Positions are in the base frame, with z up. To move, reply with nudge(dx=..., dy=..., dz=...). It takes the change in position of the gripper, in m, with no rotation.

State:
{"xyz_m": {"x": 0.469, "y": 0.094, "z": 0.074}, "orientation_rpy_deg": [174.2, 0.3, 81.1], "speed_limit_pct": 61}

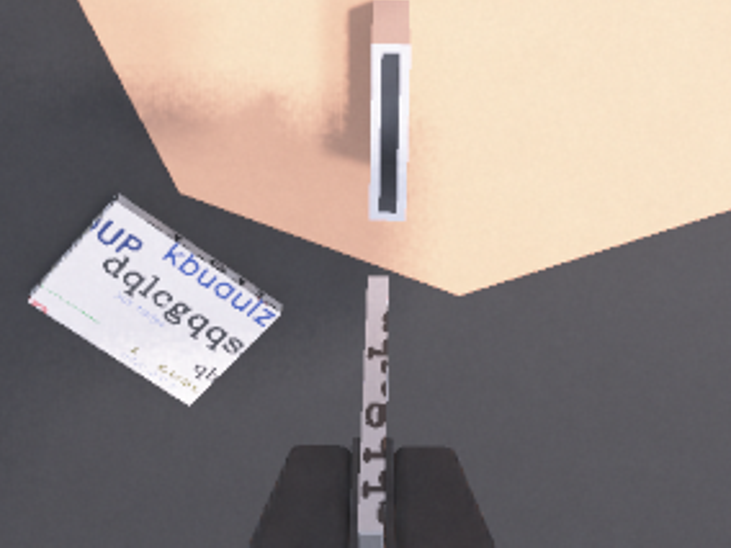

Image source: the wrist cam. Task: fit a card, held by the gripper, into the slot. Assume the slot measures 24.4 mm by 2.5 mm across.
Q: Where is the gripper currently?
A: {"x": 0.469, "y": 0.094, "z": 0.074}

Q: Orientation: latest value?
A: [174.2, 0.3, 81.1]

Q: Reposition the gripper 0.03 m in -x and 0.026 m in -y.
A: nudge(dx=-0.030, dy=-0.026, dz=0.000)

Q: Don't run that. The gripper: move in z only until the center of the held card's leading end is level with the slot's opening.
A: nudge(dx=0.000, dy=0.000, dz=-0.038)
